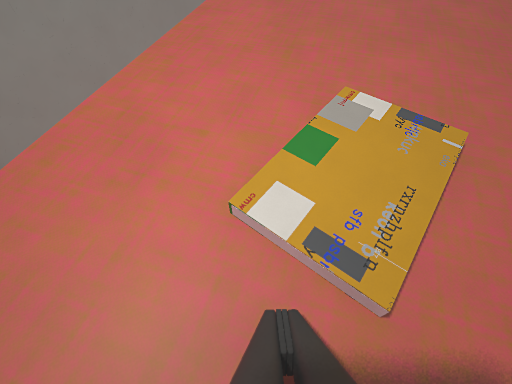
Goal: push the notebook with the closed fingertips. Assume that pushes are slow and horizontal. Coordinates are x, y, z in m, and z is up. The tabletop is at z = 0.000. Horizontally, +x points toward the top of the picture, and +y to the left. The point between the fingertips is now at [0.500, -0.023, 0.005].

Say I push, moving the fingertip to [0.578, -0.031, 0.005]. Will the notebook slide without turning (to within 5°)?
No.

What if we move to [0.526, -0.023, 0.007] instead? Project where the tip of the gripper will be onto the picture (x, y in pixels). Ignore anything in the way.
[277, 257]
